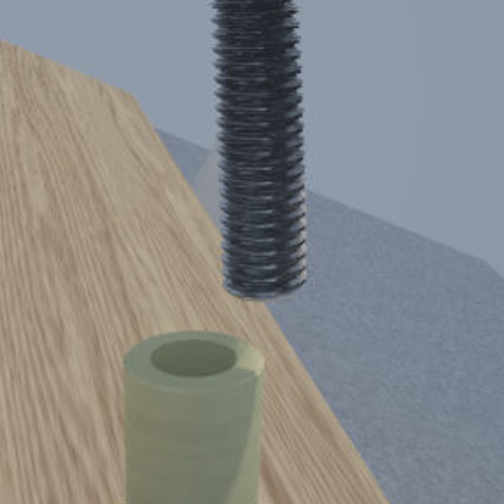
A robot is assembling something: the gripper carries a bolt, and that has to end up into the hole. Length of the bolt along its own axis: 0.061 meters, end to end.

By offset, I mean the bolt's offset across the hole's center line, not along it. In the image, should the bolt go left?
Yes
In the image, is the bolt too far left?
No
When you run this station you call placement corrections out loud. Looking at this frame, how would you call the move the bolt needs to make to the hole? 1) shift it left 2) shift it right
1
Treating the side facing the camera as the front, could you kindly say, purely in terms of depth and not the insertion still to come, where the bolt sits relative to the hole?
In front of it
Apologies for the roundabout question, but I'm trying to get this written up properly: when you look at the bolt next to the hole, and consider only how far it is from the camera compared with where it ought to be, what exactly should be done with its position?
Move it farther from the camera
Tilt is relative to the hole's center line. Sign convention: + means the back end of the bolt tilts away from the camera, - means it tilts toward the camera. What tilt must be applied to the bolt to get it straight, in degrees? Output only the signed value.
+2
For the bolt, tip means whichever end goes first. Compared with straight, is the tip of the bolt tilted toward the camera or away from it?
The tip is tilted 2° away from the camera.
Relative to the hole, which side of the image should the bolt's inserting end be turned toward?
Left
